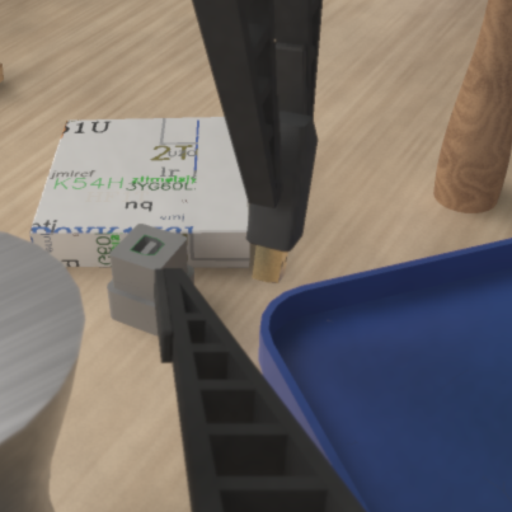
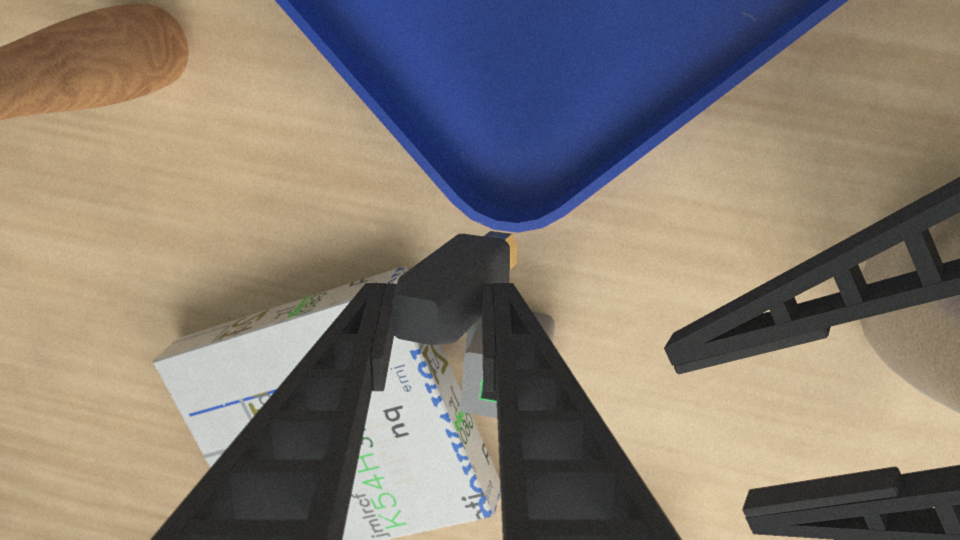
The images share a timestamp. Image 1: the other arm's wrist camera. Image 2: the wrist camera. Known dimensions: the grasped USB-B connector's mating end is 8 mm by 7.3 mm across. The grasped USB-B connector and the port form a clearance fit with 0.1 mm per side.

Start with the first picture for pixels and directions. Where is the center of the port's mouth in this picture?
[148, 246]
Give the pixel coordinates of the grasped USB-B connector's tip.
[269, 276]
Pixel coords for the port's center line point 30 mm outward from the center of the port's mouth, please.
[141, 162]
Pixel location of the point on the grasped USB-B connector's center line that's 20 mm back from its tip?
[278, 212]
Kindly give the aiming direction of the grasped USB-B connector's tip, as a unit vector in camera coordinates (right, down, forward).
[-0.03, 0.88, 0.48]
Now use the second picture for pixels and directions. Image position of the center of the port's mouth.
[497, 388]
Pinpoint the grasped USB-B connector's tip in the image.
[501, 246]
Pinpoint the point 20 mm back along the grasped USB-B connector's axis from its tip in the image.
[468, 274]
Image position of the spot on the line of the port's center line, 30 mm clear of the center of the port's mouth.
[475, 453]
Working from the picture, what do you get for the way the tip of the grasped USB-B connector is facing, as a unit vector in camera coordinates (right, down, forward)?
[0.38, -0.32, 0.87]
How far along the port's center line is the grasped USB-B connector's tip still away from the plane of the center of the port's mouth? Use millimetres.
1 mm
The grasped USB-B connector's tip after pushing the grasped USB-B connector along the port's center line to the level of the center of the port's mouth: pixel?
[501, 245]
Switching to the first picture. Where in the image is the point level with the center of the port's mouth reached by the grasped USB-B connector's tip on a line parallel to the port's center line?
[269, 278]
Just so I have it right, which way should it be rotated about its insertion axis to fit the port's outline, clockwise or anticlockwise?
Clockwise
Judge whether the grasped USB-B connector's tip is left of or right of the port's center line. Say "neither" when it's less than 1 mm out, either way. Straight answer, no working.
right
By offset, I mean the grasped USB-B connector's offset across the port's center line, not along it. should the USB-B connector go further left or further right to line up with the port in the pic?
further left
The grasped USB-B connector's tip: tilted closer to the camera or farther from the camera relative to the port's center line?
closer
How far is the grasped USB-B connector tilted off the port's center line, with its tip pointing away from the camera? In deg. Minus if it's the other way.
-10
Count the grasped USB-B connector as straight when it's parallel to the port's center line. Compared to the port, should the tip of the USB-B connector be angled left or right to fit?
Right.
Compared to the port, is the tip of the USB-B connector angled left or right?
Left.
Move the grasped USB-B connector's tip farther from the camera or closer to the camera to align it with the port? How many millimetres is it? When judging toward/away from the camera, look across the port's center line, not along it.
16 mm farther
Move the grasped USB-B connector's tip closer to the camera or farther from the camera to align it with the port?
farther
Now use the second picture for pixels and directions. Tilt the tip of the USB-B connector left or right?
Left
